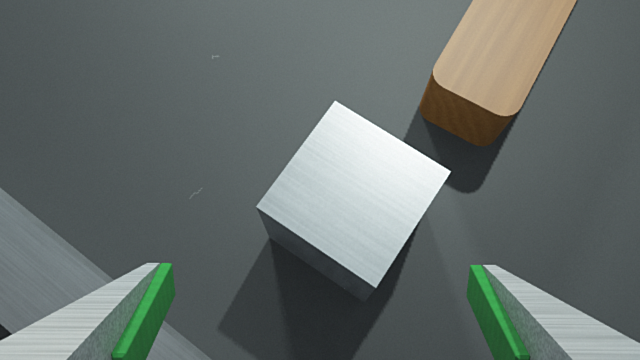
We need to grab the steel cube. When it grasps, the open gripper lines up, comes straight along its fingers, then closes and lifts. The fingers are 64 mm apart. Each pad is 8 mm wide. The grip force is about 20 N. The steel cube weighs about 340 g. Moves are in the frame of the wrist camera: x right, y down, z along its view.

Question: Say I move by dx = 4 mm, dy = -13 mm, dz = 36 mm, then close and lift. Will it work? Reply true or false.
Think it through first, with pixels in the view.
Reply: Open fingertips: (221, 209) and (445, 210)
Their height above the table: 16 mm
Way in: clear.
The fingers overlap it by 28 mm from their tips.
Width at the pads: 46 mm
Once gripped, the pads press on it about 10° from head-on.
Weight: about 340 g
Center of mass: (350, 207)
The pads can hold that.
Answer: true
